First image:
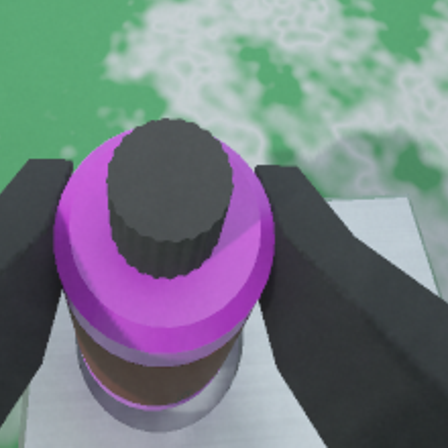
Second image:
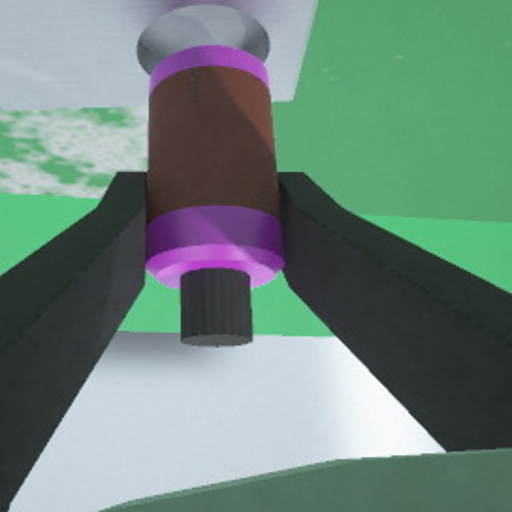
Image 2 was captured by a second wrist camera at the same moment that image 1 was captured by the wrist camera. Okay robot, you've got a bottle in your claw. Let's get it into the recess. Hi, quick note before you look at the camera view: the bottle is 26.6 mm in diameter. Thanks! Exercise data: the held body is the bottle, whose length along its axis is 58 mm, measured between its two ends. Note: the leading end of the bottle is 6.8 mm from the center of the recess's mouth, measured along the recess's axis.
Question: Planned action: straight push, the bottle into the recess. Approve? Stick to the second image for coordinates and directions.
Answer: Yes. It's lined up and straight, so slide it straight in.
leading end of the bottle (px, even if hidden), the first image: (155, 317)
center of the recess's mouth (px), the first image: (160, 326)
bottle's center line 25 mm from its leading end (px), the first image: (160, 273)
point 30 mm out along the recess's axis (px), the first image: (166, 276)
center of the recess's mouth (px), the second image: (202, 52)
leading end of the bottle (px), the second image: (208, 77)
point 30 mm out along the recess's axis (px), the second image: (206, 169)
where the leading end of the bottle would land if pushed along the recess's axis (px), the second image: (207, 52)
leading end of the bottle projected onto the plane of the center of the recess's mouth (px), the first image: (154, 327)
